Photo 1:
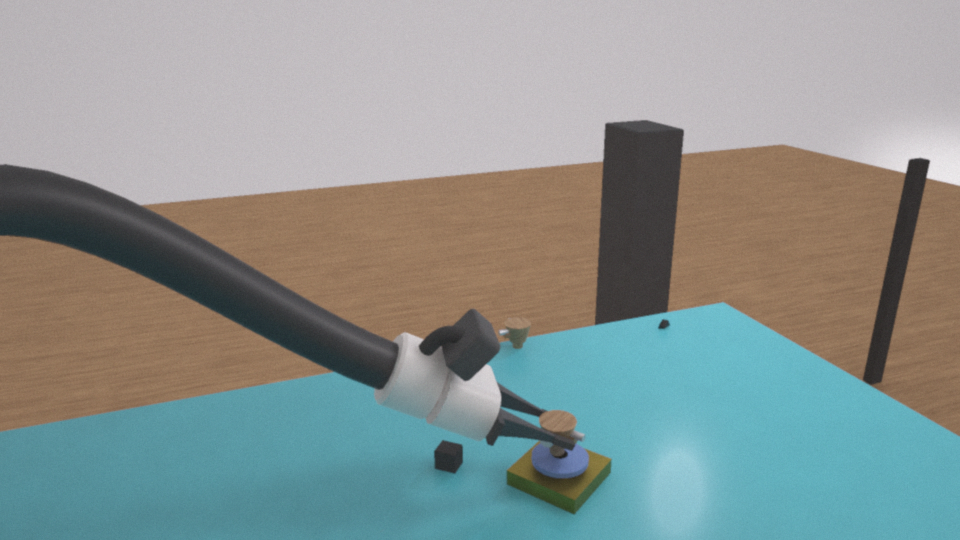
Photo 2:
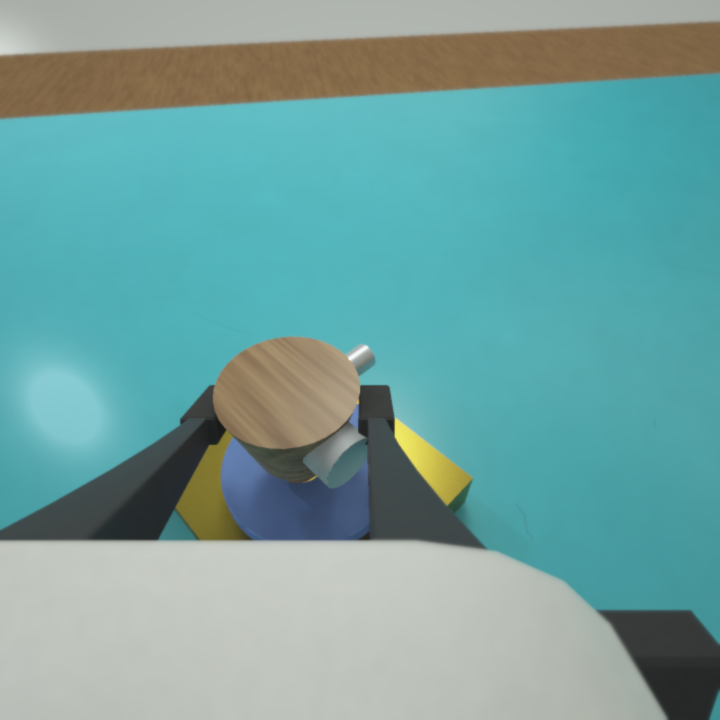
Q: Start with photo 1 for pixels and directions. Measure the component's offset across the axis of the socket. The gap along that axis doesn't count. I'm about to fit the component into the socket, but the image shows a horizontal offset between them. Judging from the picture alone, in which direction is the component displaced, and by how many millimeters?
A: Left, 2.6 mm.
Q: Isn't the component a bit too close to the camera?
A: Yes
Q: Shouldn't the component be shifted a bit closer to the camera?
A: No
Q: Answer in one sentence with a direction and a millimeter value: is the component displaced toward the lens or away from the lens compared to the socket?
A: It is displaced 0.7 mm toward the lens.
